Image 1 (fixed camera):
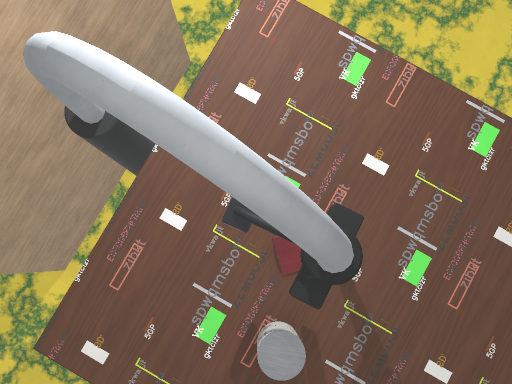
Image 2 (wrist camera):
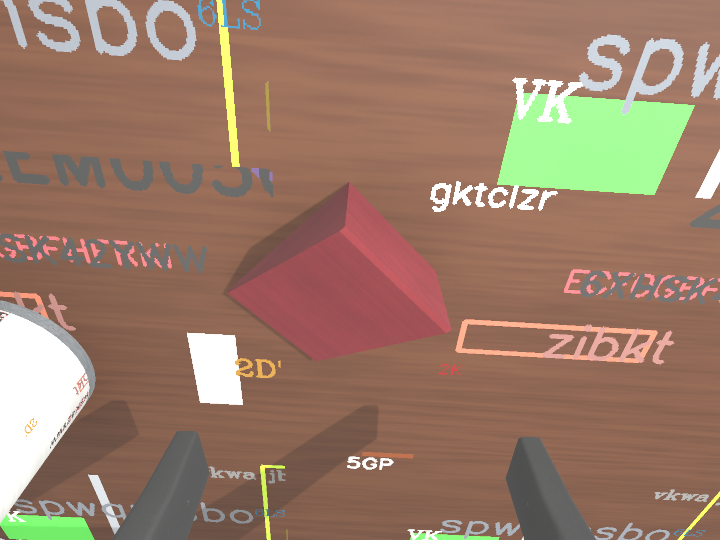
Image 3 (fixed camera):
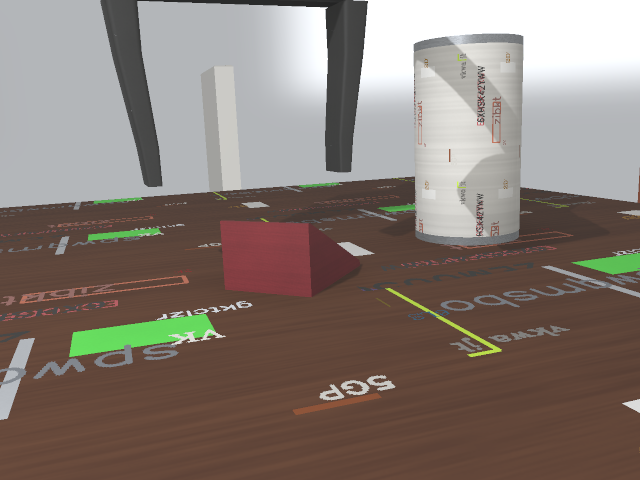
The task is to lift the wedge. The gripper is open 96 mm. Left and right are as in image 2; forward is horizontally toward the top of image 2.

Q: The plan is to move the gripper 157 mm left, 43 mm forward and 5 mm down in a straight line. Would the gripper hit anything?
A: Yes
